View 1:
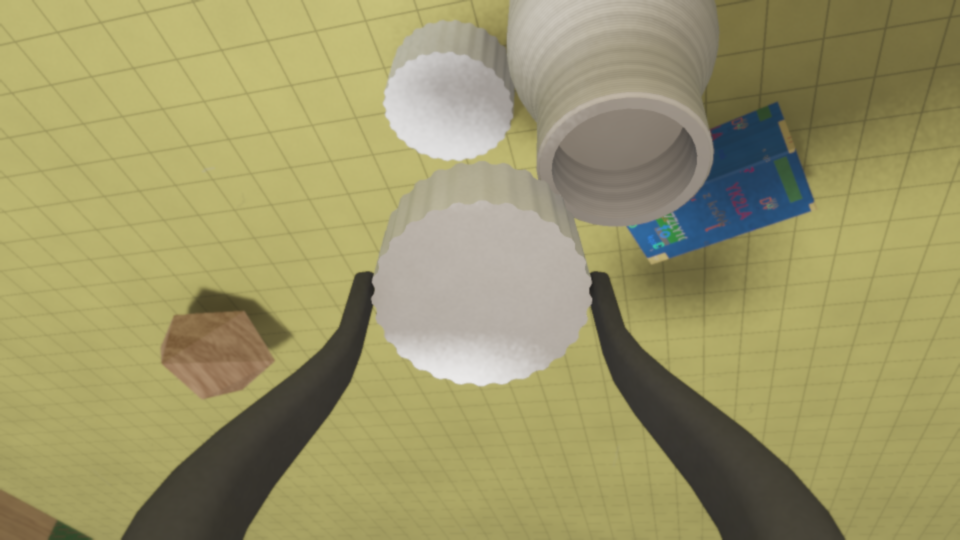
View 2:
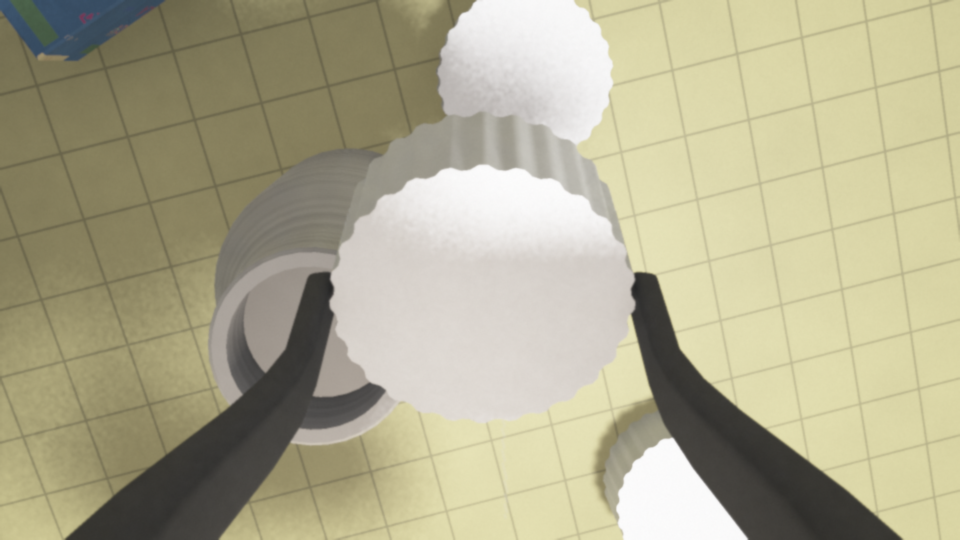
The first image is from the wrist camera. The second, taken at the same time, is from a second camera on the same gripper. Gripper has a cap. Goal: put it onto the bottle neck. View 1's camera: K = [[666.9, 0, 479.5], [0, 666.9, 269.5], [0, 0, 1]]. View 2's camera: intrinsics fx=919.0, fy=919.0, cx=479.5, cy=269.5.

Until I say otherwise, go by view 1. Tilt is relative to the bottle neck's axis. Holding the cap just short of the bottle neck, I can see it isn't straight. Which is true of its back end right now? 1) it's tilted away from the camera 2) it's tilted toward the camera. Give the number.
2

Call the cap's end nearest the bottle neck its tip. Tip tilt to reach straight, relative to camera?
18° toward the camera.

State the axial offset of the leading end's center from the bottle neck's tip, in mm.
7 mm

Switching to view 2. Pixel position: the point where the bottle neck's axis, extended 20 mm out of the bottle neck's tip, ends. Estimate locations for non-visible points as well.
[296, 394]

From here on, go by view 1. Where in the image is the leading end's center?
[481, 252]

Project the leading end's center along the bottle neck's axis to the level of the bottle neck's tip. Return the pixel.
[483, 229]

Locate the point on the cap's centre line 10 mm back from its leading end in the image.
[481, 279]

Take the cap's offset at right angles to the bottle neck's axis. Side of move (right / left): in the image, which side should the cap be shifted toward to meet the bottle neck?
Right

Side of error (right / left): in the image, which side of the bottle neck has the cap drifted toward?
Left

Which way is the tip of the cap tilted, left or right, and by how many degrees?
Left, 5 degrees

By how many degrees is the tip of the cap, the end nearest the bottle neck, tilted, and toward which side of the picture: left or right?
5° to the left

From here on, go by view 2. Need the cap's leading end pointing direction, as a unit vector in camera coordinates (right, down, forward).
[0.00, -0.51, 0.86]

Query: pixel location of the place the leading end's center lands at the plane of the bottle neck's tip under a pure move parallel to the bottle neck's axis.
[479, 231]

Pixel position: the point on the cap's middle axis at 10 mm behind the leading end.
[482, 275]

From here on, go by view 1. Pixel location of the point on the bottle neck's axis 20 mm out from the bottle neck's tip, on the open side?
[631, 247]

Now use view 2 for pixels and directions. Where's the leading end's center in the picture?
[482, 239]

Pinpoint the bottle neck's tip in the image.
[312, 349]

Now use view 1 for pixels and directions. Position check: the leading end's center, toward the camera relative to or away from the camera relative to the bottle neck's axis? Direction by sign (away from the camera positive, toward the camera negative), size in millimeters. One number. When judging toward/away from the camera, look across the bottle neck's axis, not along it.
16

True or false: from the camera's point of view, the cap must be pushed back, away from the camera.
False

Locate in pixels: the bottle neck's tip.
[623, 168]

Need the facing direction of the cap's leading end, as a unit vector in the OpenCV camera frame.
[0.00, -0.51, 0.86]
